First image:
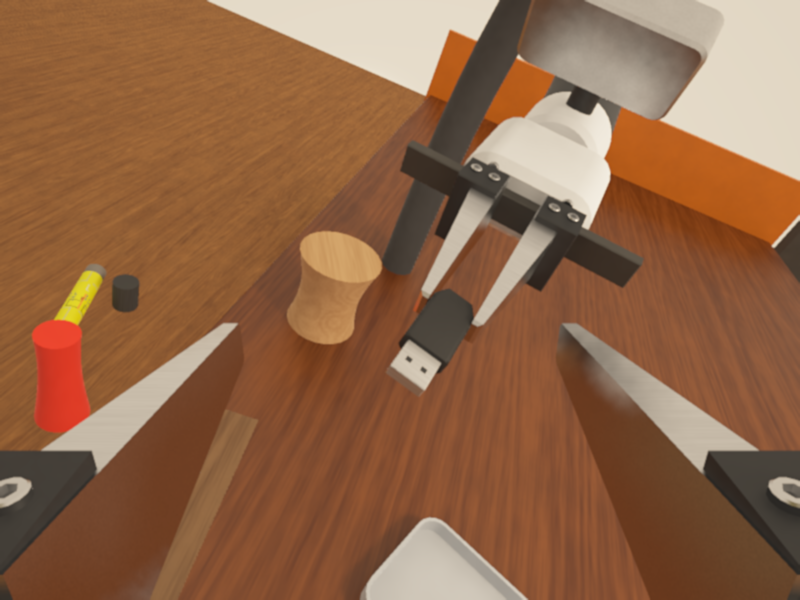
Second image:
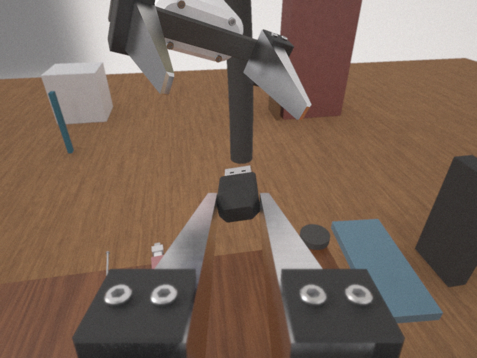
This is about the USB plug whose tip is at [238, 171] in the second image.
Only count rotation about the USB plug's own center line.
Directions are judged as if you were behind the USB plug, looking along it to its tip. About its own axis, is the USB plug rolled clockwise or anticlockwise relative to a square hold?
anticlockwise

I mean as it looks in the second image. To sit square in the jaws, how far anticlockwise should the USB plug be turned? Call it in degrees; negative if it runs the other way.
-9
